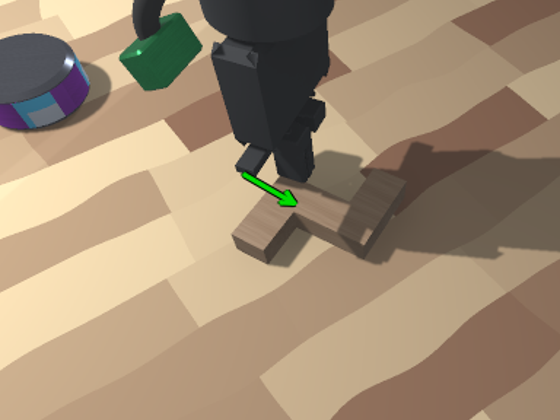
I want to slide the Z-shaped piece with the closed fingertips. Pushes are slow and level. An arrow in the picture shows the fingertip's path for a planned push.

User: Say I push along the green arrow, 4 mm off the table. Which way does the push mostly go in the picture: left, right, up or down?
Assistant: right

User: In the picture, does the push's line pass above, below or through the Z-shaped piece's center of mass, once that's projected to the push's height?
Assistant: Through it

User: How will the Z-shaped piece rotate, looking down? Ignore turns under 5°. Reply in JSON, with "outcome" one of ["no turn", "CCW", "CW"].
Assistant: {"outcome": "no turn"}
